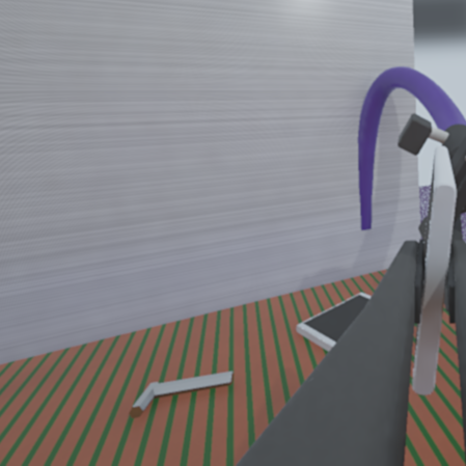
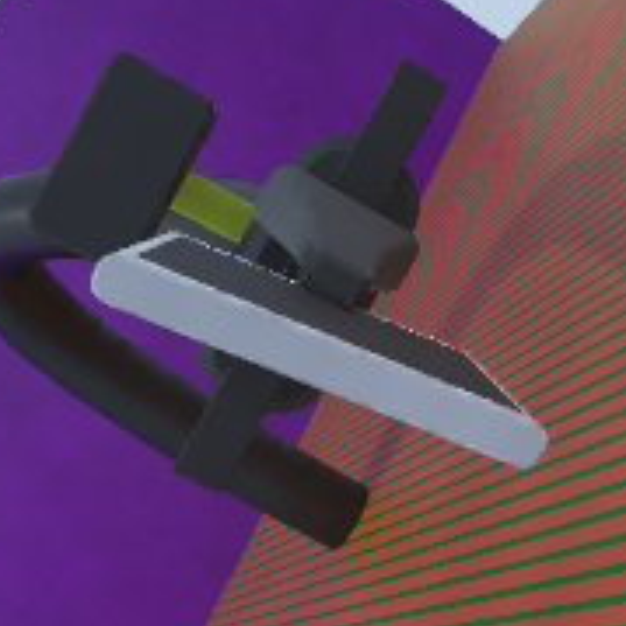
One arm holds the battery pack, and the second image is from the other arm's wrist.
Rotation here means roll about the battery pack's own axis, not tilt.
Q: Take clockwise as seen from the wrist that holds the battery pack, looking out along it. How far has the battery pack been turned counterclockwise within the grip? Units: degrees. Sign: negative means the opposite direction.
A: -6.4
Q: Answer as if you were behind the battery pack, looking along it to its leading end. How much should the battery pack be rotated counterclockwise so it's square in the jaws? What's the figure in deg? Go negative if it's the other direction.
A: 6.4
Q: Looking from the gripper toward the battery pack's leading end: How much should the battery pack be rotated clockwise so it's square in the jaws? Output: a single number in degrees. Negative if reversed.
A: -6.4
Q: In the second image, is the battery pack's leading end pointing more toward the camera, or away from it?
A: Toward
